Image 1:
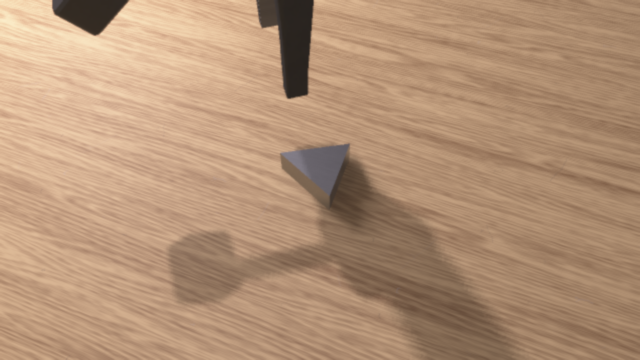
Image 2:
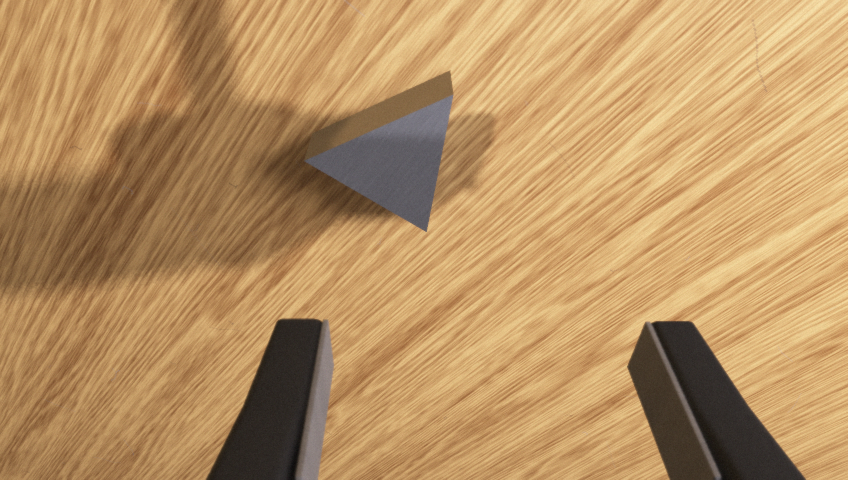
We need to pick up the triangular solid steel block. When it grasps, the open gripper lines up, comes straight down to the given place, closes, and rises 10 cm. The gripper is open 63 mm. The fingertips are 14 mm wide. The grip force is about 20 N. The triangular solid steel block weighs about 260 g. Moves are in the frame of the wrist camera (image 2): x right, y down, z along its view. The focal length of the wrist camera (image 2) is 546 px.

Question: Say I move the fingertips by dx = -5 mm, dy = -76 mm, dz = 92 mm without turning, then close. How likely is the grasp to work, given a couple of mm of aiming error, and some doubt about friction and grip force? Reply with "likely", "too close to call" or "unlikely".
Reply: too close to call
